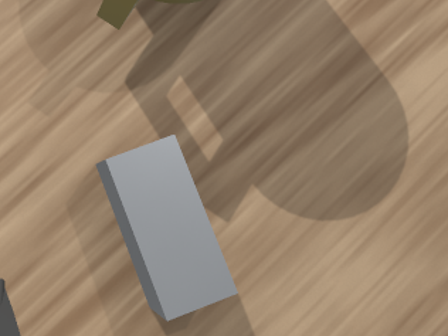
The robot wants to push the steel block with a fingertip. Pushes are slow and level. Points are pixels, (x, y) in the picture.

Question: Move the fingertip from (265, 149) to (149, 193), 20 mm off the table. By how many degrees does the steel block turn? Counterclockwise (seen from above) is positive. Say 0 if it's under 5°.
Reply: 41
